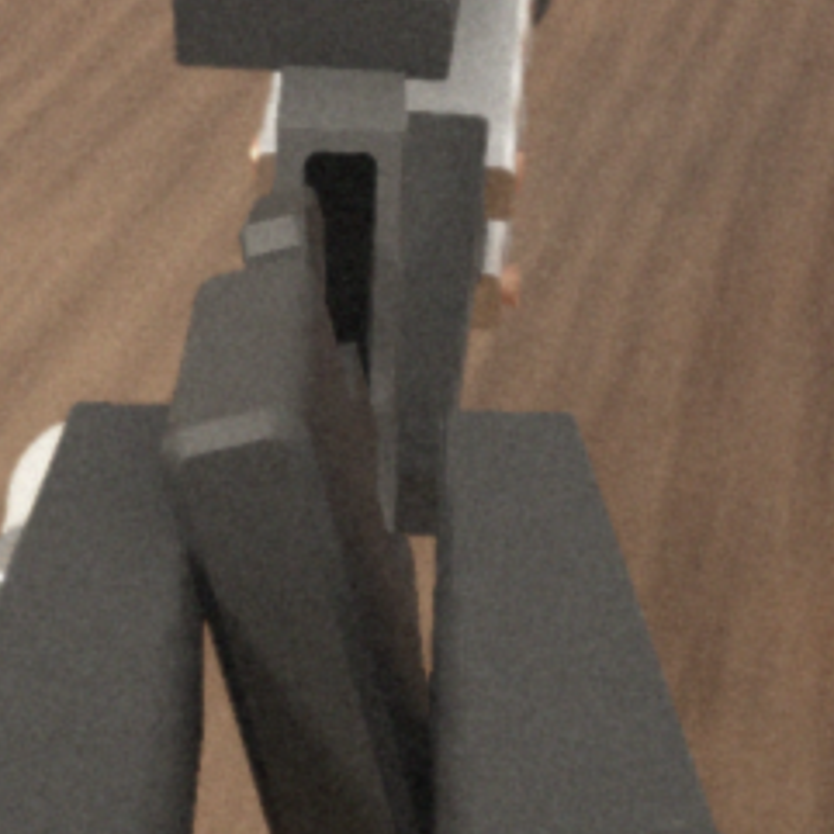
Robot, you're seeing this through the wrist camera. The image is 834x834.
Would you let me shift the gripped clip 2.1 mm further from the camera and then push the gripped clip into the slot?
Not yet. Twist the gripped clip 16° clockwise, as seen from its back end. Then make that move, and slide it straight in.
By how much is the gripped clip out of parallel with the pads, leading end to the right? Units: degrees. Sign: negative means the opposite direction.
1
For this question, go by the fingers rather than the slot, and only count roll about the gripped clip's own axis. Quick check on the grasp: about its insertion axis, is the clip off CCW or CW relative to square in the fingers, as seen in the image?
CCW
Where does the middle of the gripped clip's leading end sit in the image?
(336, 389)
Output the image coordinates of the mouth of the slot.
(335, 373)
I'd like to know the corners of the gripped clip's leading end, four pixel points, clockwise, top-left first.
(251, 198), (313, 183), (417, 571), (358, 584)
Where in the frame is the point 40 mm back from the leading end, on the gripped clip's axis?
(324, 681)
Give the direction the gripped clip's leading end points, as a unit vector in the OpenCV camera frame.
[0.00, -0.28, 0.96]
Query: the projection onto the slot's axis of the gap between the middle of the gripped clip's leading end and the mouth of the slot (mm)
7.8 mm
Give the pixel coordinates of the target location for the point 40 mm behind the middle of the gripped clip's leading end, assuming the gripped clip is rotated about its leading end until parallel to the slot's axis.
(330, 693)
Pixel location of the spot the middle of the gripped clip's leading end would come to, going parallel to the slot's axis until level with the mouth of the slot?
(337, 346)
